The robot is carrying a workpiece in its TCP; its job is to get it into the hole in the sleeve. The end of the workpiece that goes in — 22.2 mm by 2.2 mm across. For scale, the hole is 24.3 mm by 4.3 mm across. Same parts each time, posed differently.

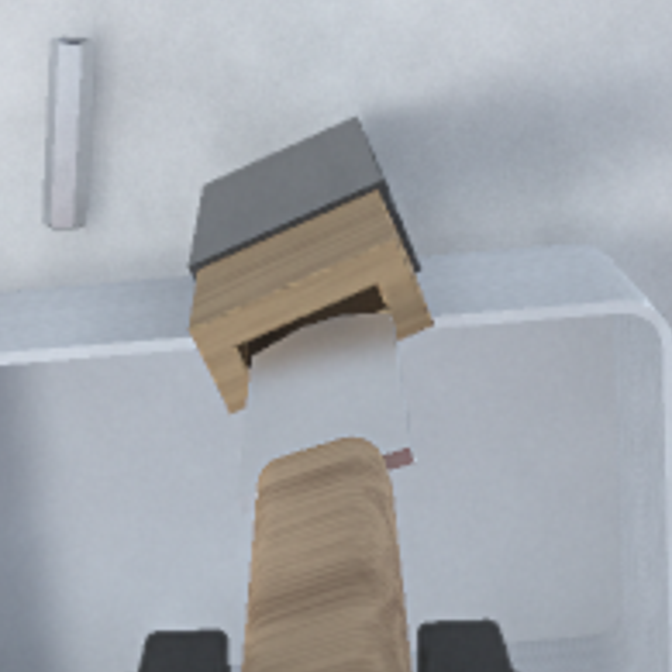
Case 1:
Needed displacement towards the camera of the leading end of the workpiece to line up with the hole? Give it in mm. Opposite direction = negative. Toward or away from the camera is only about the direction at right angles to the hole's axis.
-0.8
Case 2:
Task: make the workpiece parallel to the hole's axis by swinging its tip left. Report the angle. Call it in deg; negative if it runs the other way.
2
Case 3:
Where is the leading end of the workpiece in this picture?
(323, 324)

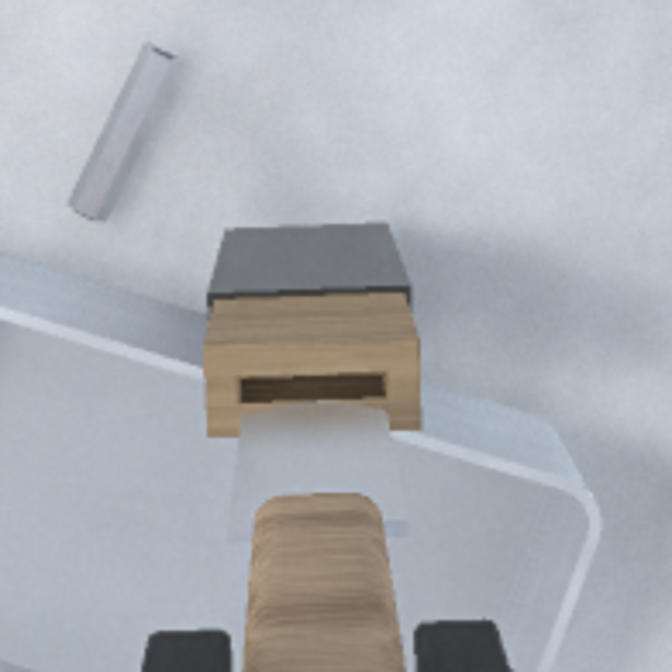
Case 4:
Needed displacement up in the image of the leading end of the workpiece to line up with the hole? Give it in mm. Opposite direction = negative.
0.0
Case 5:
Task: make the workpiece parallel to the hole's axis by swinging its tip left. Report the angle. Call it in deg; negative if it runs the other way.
0
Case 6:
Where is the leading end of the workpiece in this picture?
(313, 405)

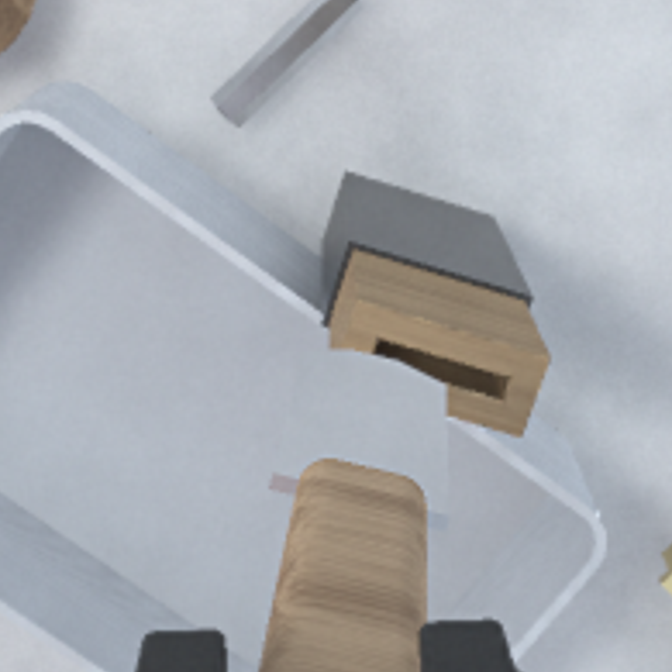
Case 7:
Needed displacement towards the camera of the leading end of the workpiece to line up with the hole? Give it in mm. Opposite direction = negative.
-12.5
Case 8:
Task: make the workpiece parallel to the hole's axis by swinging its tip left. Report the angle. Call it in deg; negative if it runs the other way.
3
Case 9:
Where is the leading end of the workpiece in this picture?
(374, 358)
